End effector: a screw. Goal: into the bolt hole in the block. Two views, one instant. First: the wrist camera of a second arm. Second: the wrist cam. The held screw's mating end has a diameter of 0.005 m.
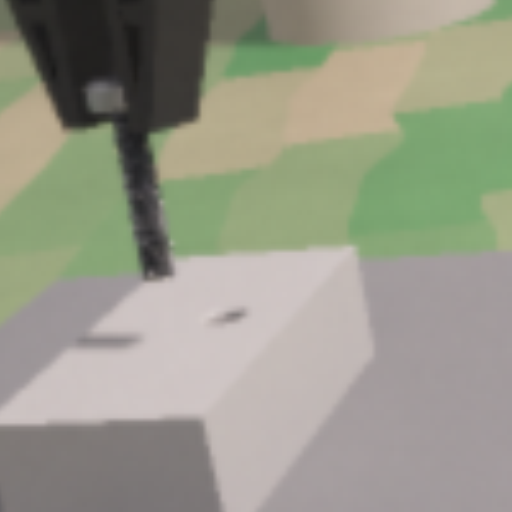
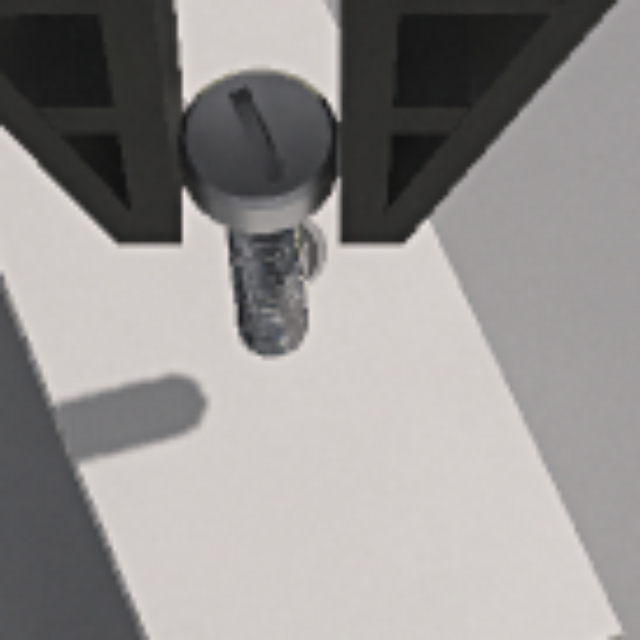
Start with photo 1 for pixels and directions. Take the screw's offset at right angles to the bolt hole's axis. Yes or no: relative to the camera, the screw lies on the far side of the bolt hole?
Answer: No
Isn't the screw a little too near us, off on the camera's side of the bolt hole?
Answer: Yes
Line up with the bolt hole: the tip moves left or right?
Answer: right
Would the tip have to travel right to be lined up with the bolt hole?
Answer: yes
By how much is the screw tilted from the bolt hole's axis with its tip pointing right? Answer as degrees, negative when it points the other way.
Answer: -1.3
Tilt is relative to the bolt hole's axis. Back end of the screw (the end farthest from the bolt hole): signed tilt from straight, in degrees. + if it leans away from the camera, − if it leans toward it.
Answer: 2.3°
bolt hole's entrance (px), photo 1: (223, 315)
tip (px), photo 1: (159, 276)
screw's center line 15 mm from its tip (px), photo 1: (138, 170)
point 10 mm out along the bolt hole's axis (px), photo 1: (209, 250)
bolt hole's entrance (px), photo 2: (279, 251)
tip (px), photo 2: (272, 326)
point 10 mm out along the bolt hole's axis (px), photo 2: (277, 195)
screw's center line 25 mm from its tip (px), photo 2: (259, 156)
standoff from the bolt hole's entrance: 9.5 mm
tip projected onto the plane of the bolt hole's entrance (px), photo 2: (274, 373)
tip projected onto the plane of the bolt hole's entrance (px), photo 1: (174, 340)
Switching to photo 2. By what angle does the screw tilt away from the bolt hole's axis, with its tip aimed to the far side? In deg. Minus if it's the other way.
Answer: -2.5
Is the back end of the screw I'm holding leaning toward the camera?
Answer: No.
